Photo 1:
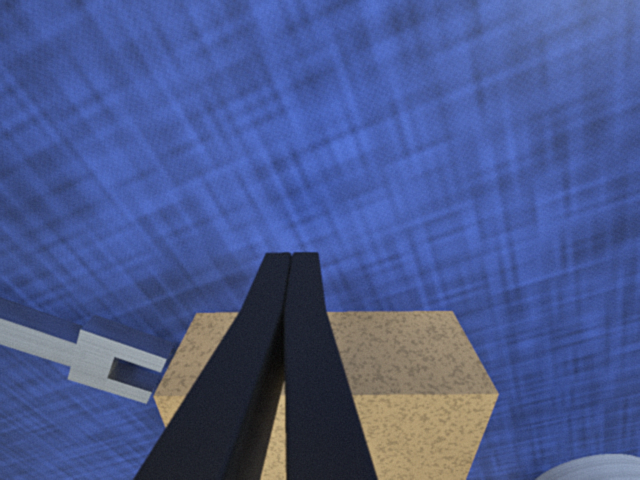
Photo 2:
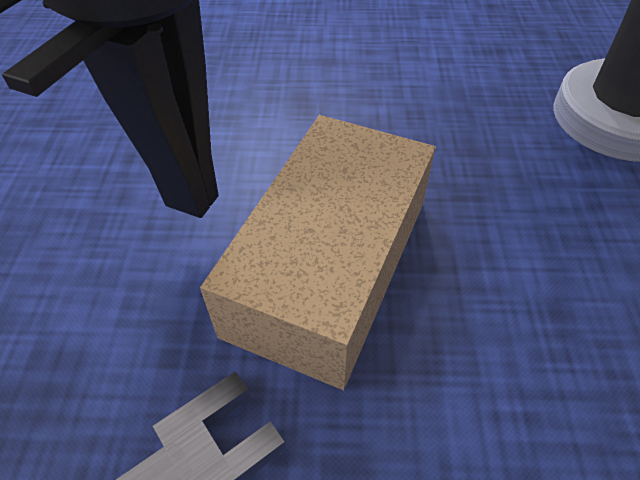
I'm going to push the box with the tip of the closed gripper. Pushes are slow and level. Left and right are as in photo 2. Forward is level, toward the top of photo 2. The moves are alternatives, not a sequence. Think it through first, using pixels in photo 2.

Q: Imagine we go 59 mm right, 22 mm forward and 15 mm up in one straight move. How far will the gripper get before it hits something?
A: Path of the gripper's tip: [192, 200] to [302, 150]
Height above the table: 31 mm to 46 mm
After 43 mm, a finger hits the box at [284, 164].
Answer: About 43 mm

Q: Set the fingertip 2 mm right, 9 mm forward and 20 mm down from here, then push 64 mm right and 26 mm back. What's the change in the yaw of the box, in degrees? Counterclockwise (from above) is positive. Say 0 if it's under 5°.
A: Center of mass: [330, 238]
Path: [205, 212] to [317, 248]
The line of the push goes through the center of mass.
That leaves almost no lever to turn it.
Answer: 0

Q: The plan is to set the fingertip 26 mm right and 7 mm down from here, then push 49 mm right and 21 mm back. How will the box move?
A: Center of mass: [330, 238]
Path: [242, 208] to [333, 238]
The line of the push goes through the center of mass.
That leaves almost no lever to turn it.
Answer: It slides along with almost no turn.

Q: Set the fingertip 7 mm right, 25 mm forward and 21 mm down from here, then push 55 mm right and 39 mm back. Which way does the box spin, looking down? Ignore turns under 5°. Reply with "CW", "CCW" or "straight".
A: Center of mass: [330, 238]
Path: [218, 193] to [310, 245]
Looking along the push, its line passes 2 mm right of the center of mass.
That leaves almost no lever to turn it.
Answer: straight

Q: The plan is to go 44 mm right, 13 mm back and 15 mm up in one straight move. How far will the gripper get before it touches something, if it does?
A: Path of the gripper's tip: [192, 200] to [271, 198]
Height above the table: 31 mm to 46 mm
After 32 mm, a finger hits the box at [263, 197].
Answer: About 32 mm

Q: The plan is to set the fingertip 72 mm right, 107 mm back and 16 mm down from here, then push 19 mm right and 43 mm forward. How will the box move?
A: Center of mass: [330, 238]
Path: [330, 409] to [368, 321]
Looking along the push, its line passes 34 mm right of the center of mass.
Pushing on the right turns it counterclockwise.
Answer: It slides, and turns counterclockwise by about 15° (seen from above).
